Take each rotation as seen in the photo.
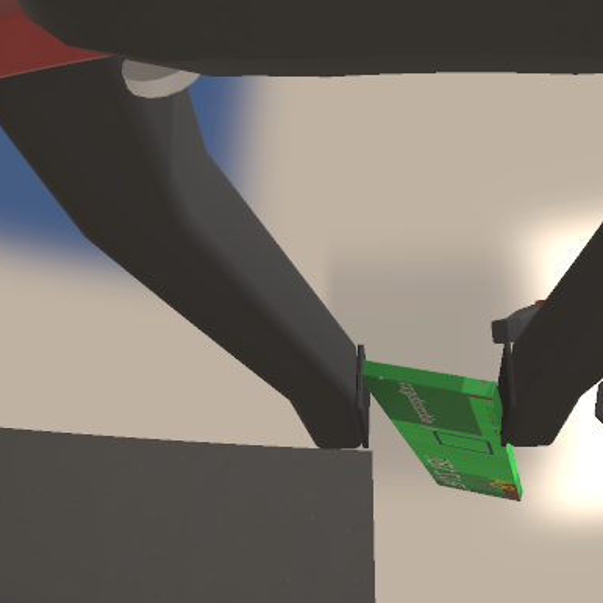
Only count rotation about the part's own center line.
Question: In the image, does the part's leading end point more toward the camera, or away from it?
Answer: away

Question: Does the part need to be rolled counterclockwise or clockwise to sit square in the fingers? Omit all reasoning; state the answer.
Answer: counterclockwise

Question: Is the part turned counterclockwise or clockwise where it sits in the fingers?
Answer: clockwise
